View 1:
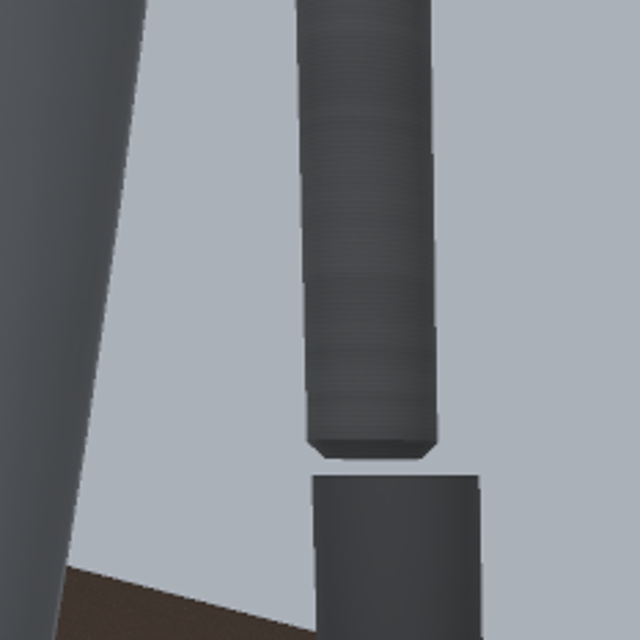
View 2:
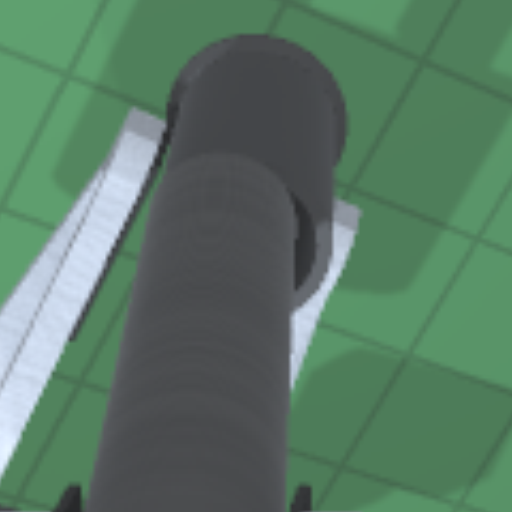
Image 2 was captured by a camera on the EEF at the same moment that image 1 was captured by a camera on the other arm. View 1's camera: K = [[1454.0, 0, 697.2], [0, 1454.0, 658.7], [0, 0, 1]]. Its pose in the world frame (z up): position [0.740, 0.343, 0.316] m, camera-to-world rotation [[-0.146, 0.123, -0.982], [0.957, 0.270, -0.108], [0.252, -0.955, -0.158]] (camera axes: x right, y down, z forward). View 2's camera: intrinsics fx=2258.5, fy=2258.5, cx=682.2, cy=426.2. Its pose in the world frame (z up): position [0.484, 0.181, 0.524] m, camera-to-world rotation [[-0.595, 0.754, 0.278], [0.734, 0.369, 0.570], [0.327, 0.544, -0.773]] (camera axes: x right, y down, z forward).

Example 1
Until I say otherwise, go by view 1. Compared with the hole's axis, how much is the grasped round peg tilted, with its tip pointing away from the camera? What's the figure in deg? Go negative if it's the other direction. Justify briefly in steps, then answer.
Tip at (373, 458)
50 mm back along its center line: (364, 40)
If it were straight, that would be at (361, 38)
The difference has a component of 2.4 px farther from the camera
At about 2.42 px/mm, that's 2.4 / 2.42 = 1.0 mm
Its rear end leans asin(1.0 / 50) = 1° that way, so its tip points closer to the camera
Answer: -1

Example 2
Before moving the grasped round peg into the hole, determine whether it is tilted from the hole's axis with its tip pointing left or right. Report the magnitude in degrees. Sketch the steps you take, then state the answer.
Tip at (373, 458)
50 mm back along its center line: (364, 40)
If it were straight, that would be at (361, 38)
The difference has a component of 2.9 px right
At about 8.53 px/mm, that's 2.9 / 8.53 = 0.3 mm
Its rear end leans asin(0.3 / 50) = 0° that way
Answer: 0 degrees

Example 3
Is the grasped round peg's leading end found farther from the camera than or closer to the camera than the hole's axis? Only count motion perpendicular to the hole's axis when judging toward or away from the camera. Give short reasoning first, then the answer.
View 1: tip at (373, 458), hole at (396, 475)
View 2: tip at (223, 215), hole at (242, 243)
Let g be the gap along the axis, d the offset away from view 1's camera, and s the offset to the right in view 1
s ≈ -2.7 mm
In view 1 it looks 2.1 mm out along the axis: 1.0 g = 2.1
In view 2 it looks -2.8 mm out along the axis: 0.36 g - 0.93 d + 0.08 s = -2.8
Solving: g = 2.1 mm, d = 3.6 mm
Answer: farther
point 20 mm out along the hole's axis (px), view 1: (392, 308)
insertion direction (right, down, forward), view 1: [0.00, 0.99, 0.12]
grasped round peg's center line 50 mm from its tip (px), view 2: (200, 397)
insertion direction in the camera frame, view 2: [-0.13, -0.43, 0.89]
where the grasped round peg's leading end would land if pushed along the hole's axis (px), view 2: (224, 208)
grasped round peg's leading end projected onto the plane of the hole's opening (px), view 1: (373, 475)
